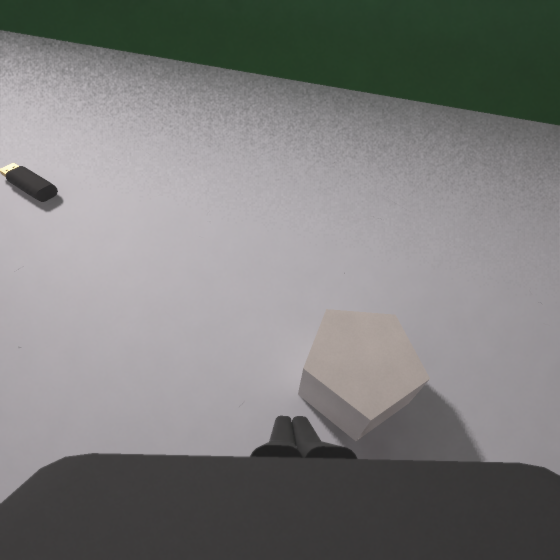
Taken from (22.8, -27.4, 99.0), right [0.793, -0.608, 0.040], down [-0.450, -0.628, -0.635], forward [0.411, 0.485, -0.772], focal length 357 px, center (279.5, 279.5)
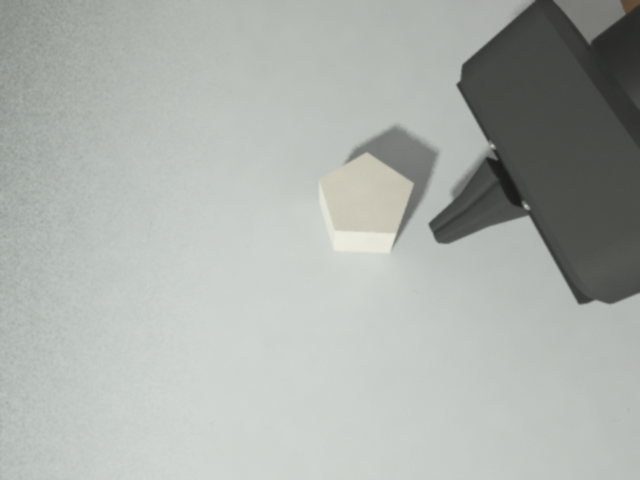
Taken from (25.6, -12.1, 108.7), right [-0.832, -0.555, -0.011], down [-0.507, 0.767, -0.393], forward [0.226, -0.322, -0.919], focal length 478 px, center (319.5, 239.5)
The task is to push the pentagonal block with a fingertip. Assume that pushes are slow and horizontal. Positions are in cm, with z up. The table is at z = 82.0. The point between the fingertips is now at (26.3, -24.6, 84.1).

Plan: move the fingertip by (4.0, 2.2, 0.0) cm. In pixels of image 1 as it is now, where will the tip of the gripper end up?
(327, 339)

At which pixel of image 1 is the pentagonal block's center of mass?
(358, 369)

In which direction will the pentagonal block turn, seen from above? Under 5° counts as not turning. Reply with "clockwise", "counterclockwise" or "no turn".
clockwise

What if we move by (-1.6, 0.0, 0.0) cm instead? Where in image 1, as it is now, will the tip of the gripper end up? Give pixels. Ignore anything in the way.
(258, 458)

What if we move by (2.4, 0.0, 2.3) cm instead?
(345, 372)
